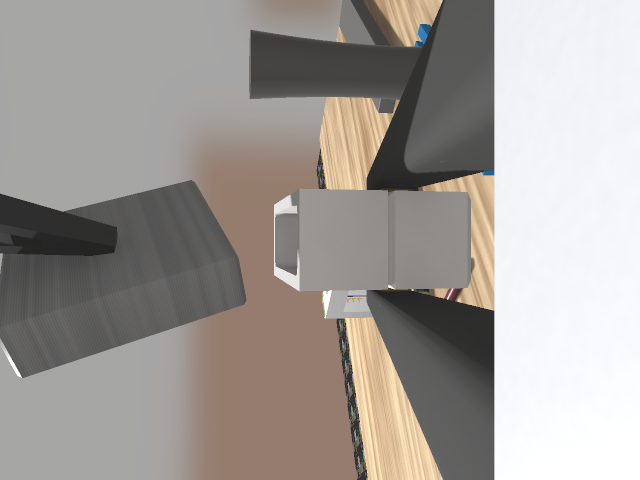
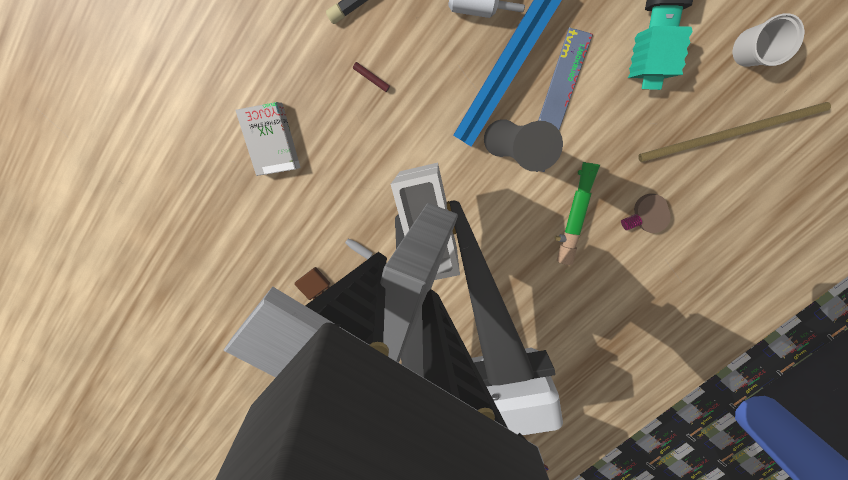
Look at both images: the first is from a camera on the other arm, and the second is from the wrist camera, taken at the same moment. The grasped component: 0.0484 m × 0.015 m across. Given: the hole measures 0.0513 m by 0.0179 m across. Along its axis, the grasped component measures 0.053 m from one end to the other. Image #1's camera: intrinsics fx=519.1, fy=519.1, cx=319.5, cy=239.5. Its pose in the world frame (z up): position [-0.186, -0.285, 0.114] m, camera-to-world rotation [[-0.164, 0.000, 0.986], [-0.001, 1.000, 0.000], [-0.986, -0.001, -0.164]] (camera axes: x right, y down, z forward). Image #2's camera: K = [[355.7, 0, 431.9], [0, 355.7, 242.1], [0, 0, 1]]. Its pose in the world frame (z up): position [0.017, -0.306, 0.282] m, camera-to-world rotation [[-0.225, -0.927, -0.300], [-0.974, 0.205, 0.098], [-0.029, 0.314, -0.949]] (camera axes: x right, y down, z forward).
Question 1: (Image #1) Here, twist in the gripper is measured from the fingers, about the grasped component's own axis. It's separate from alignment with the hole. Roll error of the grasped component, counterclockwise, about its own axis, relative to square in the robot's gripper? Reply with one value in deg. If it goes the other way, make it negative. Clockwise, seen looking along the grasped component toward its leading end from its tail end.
26.1
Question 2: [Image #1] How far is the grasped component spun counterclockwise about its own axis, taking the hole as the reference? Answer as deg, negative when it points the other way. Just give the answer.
-30.6
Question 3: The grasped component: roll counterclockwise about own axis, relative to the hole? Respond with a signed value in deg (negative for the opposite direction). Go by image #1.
-30.6
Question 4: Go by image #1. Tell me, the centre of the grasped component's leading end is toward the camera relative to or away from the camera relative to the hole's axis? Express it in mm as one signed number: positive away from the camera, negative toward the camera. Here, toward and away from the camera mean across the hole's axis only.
-3.2
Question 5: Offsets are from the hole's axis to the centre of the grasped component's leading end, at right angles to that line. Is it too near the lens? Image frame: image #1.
Yes
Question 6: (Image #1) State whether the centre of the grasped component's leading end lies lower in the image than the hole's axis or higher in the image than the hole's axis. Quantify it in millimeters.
higher, 1.4 mm
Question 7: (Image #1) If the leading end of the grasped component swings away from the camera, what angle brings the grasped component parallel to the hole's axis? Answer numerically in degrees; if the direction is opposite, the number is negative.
-7.9
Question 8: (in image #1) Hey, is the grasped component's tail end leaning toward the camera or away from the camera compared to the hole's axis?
toward
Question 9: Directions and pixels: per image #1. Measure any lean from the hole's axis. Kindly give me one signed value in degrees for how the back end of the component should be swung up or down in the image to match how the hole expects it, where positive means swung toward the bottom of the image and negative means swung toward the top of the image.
-16.1°
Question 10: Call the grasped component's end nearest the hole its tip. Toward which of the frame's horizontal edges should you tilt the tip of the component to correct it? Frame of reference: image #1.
Toward the bottom edge
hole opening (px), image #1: (284, 240)
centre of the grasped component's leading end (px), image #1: (218, 235)
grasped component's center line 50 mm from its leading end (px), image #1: (25, 289)
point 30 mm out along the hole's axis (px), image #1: (179, 240)
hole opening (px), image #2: (426, 231)
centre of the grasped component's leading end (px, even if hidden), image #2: (429, 249)
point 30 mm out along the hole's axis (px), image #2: (424, 251)
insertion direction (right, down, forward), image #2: [0.02, -0.34, 0.94]
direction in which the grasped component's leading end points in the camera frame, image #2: [0.26, -0.50, 0.83]
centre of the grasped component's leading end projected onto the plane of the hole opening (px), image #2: (430, 236)
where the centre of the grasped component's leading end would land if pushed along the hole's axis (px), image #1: (285, 235)
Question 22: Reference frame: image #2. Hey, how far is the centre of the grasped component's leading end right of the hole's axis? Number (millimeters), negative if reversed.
2.3
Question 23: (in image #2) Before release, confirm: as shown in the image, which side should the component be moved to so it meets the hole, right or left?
Left
